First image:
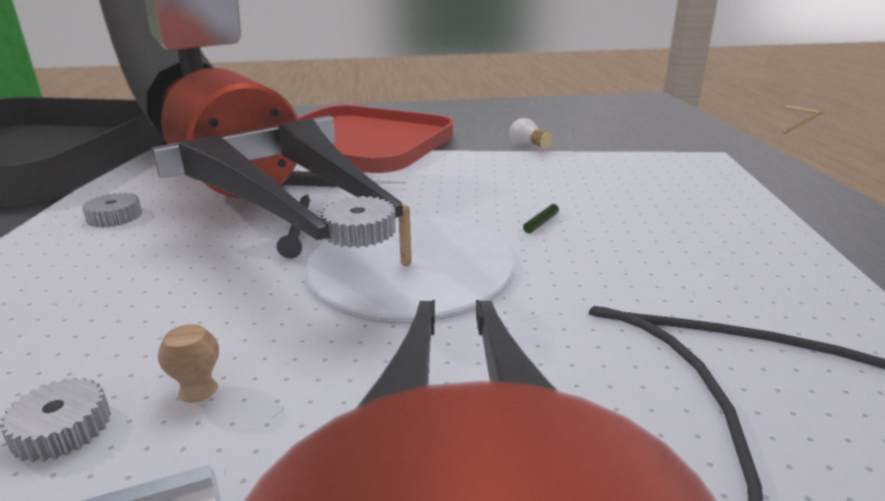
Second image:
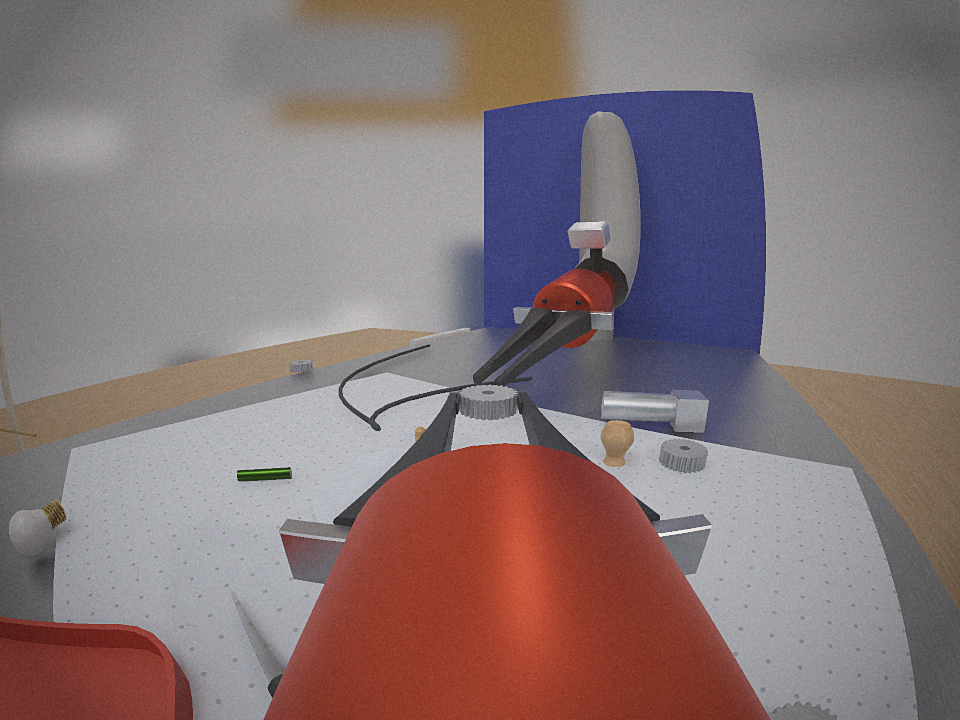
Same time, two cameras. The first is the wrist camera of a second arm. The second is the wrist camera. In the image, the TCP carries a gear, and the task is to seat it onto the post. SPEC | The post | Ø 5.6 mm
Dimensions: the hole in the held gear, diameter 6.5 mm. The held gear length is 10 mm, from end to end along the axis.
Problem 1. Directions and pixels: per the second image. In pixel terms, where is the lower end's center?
(488, 410)

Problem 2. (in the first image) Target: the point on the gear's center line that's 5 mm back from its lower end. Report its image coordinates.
(358, 220)

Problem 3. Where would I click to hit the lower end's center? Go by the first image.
(359, 231)

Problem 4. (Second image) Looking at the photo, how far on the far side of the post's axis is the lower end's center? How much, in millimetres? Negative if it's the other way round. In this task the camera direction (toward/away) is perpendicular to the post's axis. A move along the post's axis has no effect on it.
15

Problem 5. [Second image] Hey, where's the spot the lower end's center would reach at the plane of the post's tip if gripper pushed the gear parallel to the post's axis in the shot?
(488, 415)

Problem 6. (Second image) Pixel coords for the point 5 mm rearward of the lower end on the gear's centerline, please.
(488, 401)

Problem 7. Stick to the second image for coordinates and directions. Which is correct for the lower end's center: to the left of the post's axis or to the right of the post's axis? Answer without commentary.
Right

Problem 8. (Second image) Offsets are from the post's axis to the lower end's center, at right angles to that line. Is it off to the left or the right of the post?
right

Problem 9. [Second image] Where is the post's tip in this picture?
(420, 427)

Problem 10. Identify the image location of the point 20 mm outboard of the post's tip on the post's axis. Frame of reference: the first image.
(401, 164)

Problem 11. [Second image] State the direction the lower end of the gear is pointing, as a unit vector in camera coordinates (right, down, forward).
[0.00, 0.98, 0.20]

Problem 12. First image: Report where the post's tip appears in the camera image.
(403, 205)

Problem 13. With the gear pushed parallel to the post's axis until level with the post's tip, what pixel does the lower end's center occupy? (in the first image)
(359, 237)

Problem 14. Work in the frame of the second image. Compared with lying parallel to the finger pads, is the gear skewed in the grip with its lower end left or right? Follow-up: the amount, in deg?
0°
